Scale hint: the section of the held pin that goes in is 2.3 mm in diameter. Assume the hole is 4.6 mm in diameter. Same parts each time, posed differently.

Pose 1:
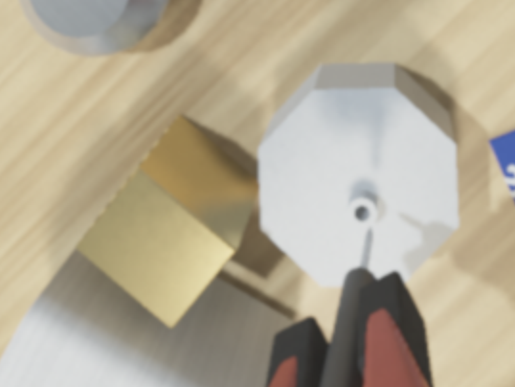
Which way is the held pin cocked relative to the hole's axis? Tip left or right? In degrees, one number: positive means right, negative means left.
+5
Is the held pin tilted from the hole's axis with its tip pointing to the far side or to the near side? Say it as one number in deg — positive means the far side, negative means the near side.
-2
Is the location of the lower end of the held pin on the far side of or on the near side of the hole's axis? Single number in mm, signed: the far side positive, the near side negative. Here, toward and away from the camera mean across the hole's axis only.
-1.2
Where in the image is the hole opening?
(362, 213)
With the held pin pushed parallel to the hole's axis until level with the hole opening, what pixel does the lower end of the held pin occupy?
(372, 210)

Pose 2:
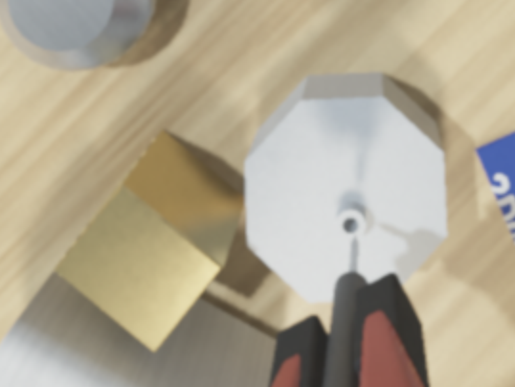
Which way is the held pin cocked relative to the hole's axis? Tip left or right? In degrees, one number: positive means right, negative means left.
+1
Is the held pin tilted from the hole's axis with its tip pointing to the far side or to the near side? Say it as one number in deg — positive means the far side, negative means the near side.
+1
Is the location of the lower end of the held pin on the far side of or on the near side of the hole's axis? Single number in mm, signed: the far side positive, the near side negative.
-0.8
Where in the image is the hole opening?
(350, 225)
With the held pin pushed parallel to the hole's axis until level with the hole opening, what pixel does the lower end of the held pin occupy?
(355, 222)

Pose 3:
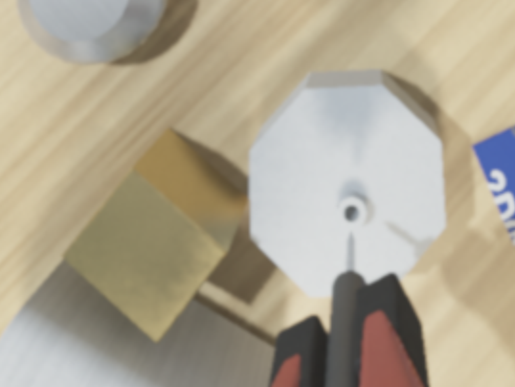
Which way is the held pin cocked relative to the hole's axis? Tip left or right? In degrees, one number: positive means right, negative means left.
-1
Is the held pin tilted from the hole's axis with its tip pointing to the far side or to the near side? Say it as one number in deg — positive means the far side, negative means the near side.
-7
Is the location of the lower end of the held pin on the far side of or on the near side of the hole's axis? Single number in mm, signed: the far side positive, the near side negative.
-0.2
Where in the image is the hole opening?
(351, 213)
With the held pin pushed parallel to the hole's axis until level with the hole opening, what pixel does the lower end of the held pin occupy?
(351, 212)

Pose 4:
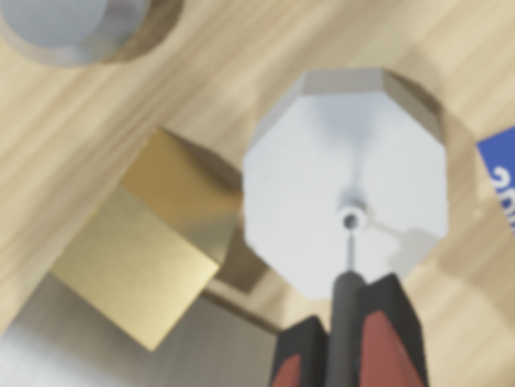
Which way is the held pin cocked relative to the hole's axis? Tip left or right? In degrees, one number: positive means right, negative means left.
0
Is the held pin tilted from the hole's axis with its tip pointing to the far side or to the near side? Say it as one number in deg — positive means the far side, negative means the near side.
0
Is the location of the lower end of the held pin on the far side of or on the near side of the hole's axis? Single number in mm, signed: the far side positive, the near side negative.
+0.4
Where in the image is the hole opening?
(350, 222)
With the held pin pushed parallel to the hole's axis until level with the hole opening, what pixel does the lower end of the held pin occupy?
(351, 223)

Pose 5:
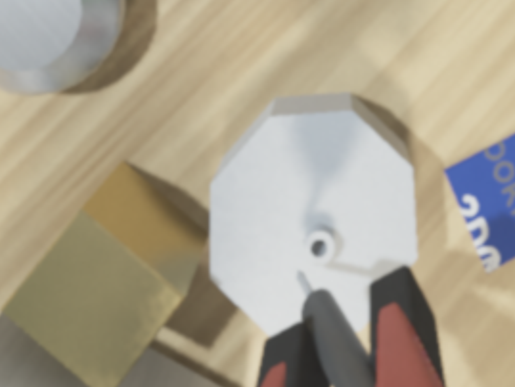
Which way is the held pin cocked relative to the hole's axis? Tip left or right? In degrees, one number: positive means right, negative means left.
-18
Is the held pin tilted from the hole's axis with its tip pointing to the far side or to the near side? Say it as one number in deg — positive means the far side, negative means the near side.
+6
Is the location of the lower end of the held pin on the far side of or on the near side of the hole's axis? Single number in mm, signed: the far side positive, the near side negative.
+3.4
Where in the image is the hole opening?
(318, 248)
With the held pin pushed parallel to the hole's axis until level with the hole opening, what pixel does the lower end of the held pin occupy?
(297, 262)

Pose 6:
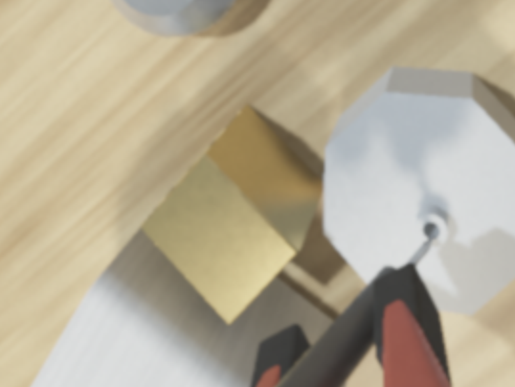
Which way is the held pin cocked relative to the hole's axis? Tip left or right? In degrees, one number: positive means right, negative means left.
+25
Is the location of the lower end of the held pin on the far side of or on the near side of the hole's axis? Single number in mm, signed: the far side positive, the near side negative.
+1.7
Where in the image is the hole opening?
(431, 230)
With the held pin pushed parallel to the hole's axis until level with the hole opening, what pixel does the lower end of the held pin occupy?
(432, 237)
